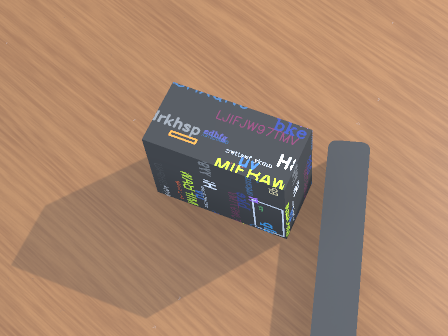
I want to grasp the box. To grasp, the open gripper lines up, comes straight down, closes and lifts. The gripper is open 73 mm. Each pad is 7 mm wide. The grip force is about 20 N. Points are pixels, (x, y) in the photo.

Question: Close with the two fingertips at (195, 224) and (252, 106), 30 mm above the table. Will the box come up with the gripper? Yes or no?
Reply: Yes
